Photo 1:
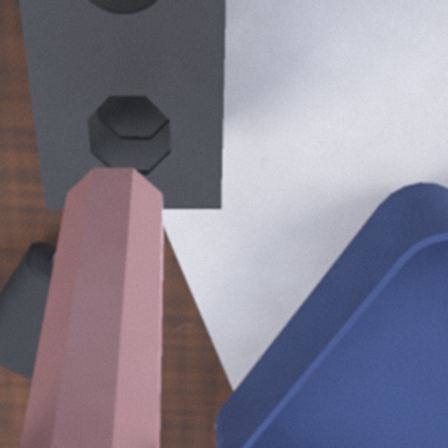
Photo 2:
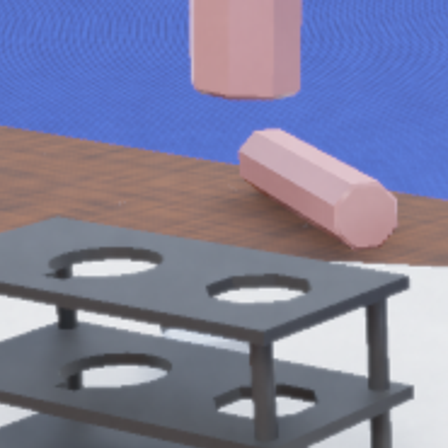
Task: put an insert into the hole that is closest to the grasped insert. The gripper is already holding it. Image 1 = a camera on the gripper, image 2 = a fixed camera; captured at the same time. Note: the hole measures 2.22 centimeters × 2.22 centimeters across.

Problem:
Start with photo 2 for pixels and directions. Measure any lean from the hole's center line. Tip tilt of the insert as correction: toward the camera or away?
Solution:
As correction, the tip should be tilted 3° toward the camera.
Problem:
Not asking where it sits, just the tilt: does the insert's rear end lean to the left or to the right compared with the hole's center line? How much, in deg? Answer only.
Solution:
4 degrees right
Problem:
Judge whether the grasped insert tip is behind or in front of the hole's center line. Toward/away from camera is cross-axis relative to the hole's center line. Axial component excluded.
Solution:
In front
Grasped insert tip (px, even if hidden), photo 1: x=116, y=208
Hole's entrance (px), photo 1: x=129, y=136
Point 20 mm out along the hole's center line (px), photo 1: x=125, y=166
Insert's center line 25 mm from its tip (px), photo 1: x=110, y=269
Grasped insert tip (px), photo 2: x=245, y=89
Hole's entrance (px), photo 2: x=259, y=287
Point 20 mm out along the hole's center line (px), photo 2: x=253, y=196
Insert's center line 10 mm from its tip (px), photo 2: x=245, y=41
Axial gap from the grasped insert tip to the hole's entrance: 42.6 mm
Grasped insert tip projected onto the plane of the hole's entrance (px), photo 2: x=257, y=289
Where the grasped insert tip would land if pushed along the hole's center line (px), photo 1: x=126, y=137
